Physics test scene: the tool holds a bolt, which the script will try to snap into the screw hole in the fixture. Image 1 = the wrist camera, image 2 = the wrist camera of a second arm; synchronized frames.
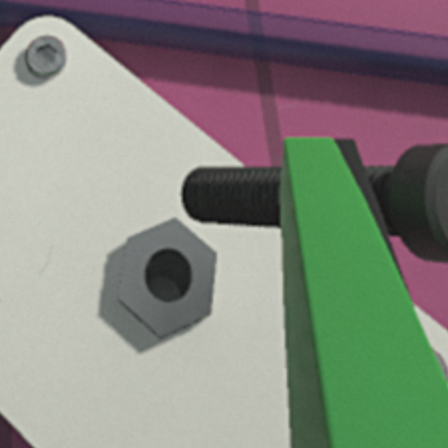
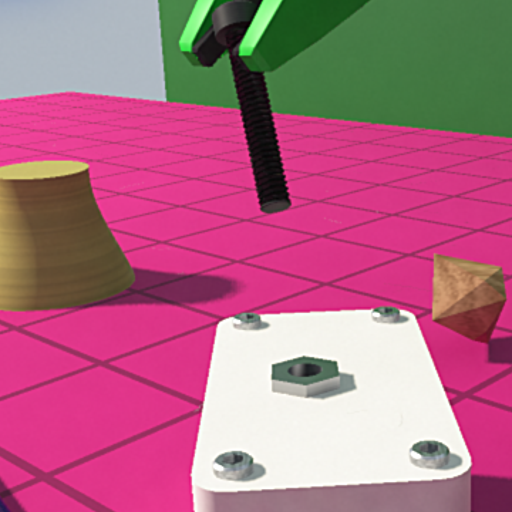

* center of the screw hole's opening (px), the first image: (168, 274)
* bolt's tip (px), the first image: (200, 194)
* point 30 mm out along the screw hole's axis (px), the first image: (185, 219)
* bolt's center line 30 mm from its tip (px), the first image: (437, 202)
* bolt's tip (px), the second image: (276, 207)
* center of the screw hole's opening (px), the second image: (304, 370)
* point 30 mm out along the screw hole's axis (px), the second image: (297, 185)
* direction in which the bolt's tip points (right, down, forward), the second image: [0.21, 0.95, -0.22]
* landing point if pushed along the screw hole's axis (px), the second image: (284, 372)
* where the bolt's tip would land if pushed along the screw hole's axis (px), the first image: (182, 247)

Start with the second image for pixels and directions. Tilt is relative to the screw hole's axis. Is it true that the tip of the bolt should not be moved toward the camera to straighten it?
Yes

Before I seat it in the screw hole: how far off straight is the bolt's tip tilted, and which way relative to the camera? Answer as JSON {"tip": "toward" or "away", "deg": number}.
{"tip": "toward", "deg": 31.0}

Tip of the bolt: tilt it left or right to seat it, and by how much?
Left by 8.8°

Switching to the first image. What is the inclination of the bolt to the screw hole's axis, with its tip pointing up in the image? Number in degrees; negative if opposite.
11.2

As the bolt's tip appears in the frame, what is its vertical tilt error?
Tip tilted up
